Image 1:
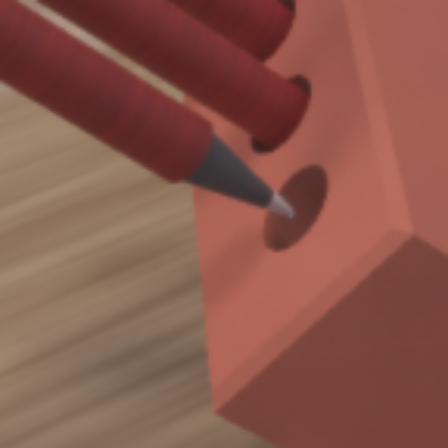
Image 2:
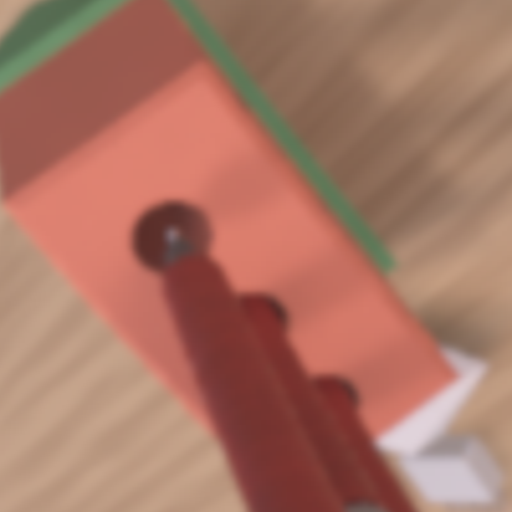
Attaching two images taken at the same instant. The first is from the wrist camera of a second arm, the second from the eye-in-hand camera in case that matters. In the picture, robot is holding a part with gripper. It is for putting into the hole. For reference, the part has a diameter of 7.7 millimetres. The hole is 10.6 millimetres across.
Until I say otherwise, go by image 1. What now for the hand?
It's lined up and straight, so slide it straight in.

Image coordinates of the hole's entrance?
[295, 207]

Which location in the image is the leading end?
[291, 214]

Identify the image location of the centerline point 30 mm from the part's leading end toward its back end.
[78, 83]

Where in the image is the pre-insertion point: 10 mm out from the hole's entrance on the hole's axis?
[227, 166]

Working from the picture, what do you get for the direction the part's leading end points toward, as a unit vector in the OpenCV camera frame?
[0.66, 0.55, 0.51]

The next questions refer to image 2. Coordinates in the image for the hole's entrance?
[172, 238]

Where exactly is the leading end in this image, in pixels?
[172, 232]

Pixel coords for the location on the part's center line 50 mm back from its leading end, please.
[261, 438]

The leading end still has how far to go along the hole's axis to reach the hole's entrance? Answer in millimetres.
0.2 mm

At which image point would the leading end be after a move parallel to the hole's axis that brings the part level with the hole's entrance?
[172, 231]

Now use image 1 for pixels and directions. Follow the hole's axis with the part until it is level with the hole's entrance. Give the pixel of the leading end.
[292, 214]
